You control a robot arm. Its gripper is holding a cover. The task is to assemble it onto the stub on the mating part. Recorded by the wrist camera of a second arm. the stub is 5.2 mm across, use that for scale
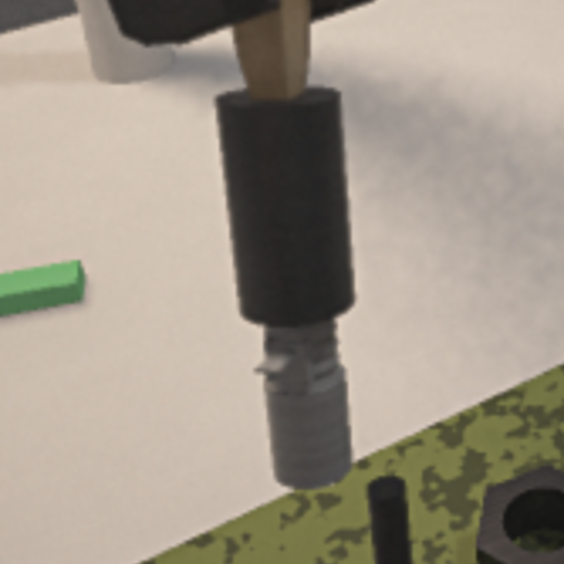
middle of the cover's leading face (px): [313, 469]
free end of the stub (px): [386, 486]
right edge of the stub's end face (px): [406, 483]
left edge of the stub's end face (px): [366, 490]
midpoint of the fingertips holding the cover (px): [265, 23]
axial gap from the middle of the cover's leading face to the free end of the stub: 1 mm
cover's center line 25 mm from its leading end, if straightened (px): [291, 299]
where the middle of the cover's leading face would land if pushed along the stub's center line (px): [314, 477]
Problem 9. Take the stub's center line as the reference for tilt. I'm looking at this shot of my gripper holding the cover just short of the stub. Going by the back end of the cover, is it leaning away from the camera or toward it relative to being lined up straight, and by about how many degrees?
Away from the camera, 3°
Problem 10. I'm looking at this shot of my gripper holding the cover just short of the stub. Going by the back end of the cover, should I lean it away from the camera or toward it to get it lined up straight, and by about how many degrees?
Toward the camera, 3°
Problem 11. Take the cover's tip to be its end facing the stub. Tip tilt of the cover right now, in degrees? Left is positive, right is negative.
+2°
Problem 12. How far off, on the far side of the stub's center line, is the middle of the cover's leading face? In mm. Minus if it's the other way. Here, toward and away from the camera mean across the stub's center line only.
+5
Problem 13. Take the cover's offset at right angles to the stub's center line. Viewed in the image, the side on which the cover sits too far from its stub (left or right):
Left
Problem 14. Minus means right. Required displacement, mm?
-9 mm
